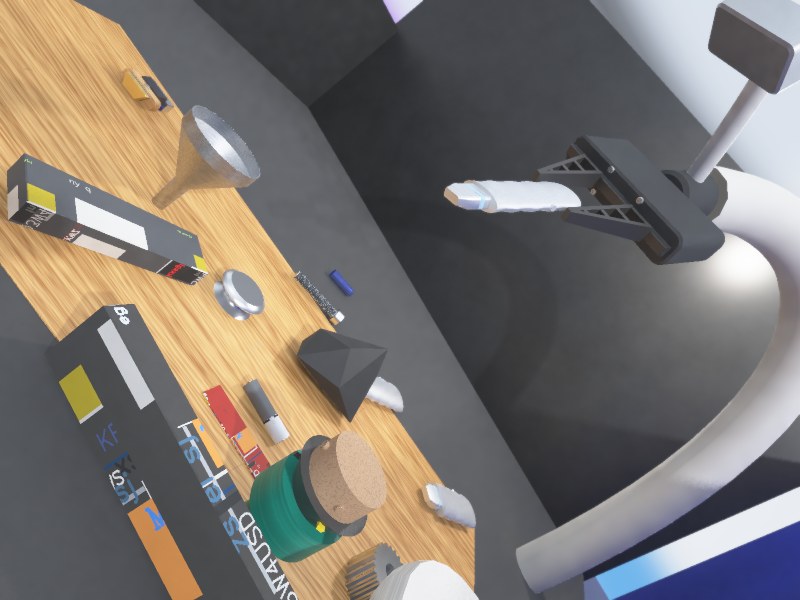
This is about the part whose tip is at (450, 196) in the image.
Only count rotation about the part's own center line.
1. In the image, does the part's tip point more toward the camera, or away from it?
Toward
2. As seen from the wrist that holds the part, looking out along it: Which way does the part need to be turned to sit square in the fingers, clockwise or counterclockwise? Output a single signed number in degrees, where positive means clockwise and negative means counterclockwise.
-16
